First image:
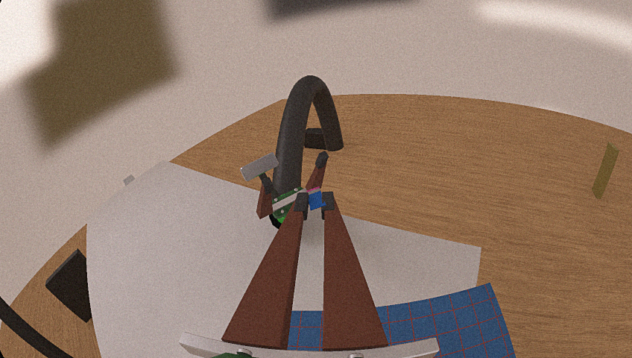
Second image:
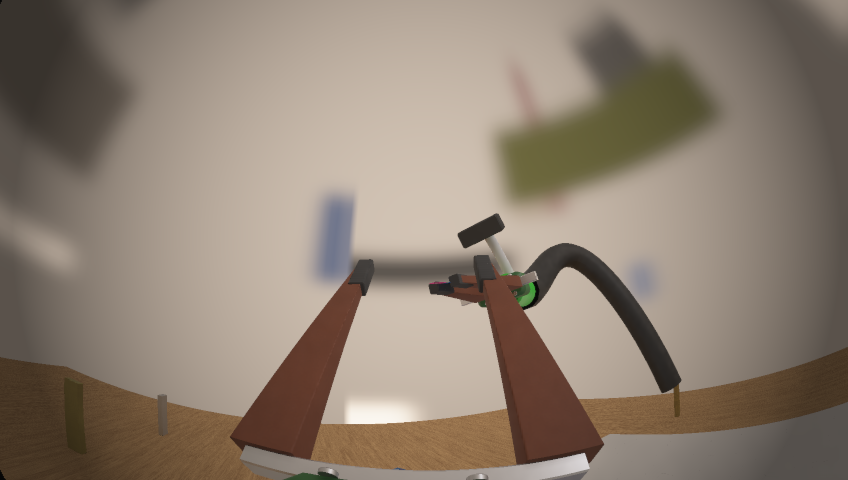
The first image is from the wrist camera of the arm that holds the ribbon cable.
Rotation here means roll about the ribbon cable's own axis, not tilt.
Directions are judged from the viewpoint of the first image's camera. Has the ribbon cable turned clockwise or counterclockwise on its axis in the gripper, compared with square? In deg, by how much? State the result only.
counterclockwise, 15 degrees
